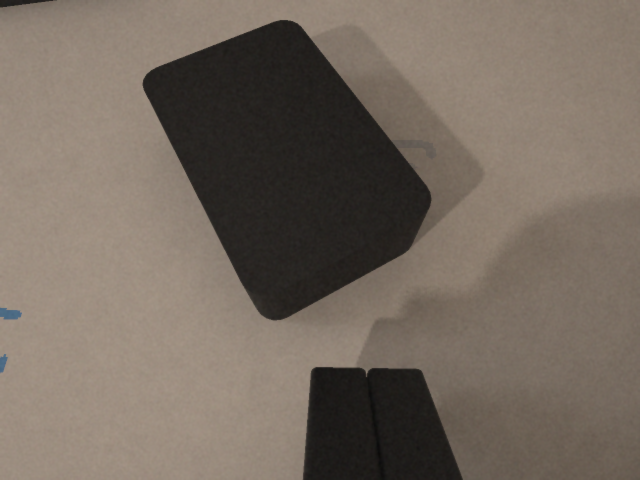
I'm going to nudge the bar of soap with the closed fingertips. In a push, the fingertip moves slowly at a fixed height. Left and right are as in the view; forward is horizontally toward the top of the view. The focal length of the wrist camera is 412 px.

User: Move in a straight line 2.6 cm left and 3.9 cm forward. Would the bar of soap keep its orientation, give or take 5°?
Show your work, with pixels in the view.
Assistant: The push goes from (365, 385) to (269, 244).
In the view, it goes mostly up.
The center of mass is at (280, 160). Projected to the push's height, it's at (279, 155).
The push's line passes left of the center of mass.
Pushing up, left of the center of mass, turns it clockwise.
Answer: No
